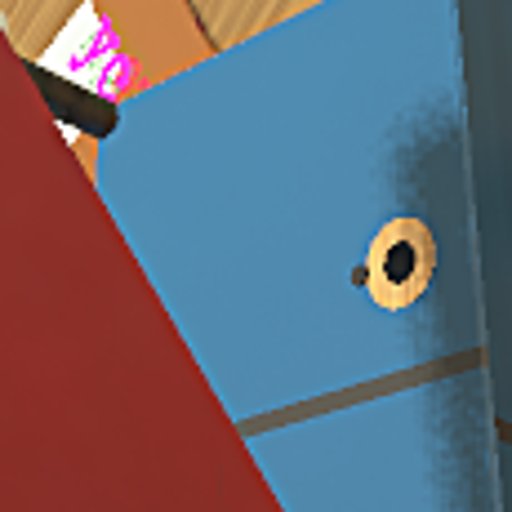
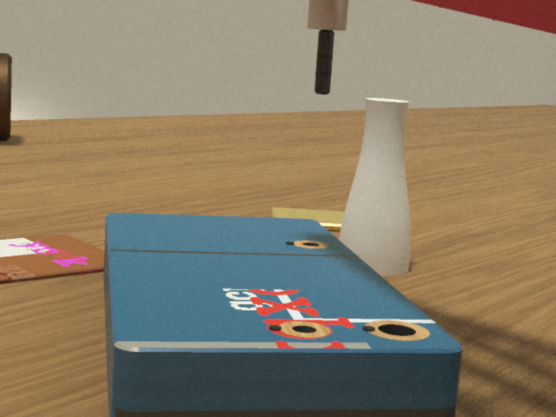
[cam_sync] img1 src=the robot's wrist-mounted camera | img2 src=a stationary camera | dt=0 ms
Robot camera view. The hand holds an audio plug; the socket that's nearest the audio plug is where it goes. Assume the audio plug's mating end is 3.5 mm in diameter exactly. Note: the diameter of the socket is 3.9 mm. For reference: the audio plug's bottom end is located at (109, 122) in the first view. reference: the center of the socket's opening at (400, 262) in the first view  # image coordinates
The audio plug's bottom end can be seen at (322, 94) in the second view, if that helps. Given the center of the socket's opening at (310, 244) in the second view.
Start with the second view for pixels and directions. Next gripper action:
It's lined up and straight, so guide it straight in.
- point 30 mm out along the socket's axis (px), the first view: (147, 138)
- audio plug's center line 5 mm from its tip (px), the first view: (63, 100)
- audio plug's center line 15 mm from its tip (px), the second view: (327, 25)
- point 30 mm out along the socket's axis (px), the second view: (321, 112)
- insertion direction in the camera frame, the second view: [-0.07, 0.98, 0.18]
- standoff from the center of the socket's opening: 34.1 mm
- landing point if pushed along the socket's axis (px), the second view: (310, 244)
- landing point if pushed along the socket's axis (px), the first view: (398, 263)
